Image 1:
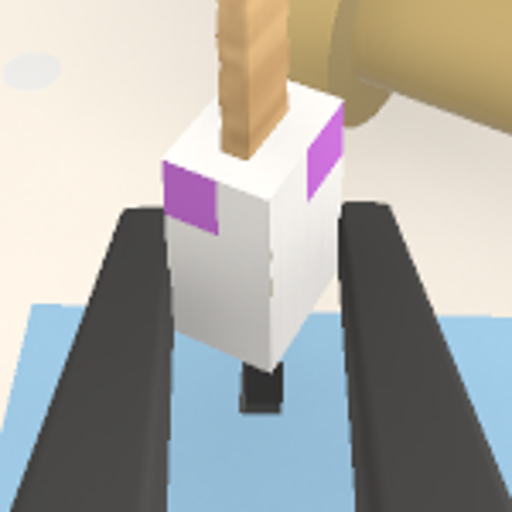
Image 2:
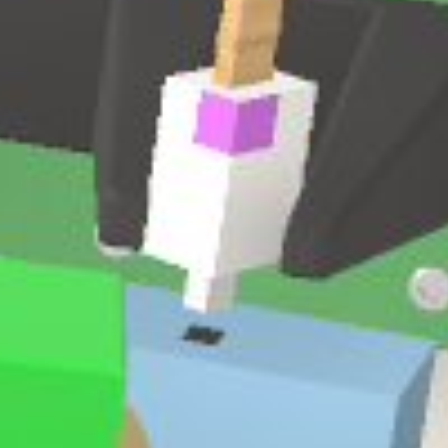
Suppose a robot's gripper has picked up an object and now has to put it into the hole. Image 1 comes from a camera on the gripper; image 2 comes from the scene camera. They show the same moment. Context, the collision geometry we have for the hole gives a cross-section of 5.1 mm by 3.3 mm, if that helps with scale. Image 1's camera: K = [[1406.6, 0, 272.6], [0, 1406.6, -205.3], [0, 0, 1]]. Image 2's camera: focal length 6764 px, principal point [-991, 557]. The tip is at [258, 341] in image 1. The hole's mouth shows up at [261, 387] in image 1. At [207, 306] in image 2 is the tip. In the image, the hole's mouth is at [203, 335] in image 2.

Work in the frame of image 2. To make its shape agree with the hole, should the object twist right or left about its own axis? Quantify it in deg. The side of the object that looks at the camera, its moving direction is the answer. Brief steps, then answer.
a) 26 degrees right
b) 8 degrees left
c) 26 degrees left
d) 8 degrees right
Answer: Across its tip, its midline runs from [197, 302] to [218, 310]
Matched to the hole, that would run from [194, 303] to [221, 308]
So it's rolled about 26° left
So: a

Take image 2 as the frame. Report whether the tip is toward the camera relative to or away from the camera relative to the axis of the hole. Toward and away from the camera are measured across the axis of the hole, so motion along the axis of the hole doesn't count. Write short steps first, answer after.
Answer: Image 2: tip at [207, 306], hole at [203, 335]
Image 1: tip at [258, 341], hole at [261, 387]
Let g be the gap along the axis, d the offset away from image 2's camera, and s the offset to the right in image 2
s ≈ 0.0 mm
In image 2 it looks 2.9 mm out along the axis: 0.95 g + 0.3 d = 2.9
In image 1 it looks 3.5 mm out along the axis: 0.63 g - 0.77 d - 0.08 s = 3.5
Solving: g = 3.6 mm, d = -1.6 mm
So: toward

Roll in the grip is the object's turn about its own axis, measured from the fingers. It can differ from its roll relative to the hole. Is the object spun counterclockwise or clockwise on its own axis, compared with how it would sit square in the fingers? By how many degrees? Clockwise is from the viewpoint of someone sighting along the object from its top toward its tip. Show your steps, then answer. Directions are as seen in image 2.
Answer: Across its tip, its midline runs from [197, 302] to [218, 310]
Square in the fingers, that would run from [194, 304] to [221, 308]
So it's rolled about 30° clockwise
So: clockwise, 30 degrees
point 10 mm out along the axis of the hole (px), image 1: [260, 302]
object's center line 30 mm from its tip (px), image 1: [253, 59]
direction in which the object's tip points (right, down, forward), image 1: [0.01, 0.88, 0.47]
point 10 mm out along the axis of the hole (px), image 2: [217, 239]
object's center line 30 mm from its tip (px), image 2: [251, 15]
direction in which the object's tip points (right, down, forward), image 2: [-0.08, 0.93, 0.35]
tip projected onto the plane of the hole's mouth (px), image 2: [202, 340]
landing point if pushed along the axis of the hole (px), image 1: [259, 370]

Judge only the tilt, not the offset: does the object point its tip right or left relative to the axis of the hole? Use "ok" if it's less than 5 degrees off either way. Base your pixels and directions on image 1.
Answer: ok
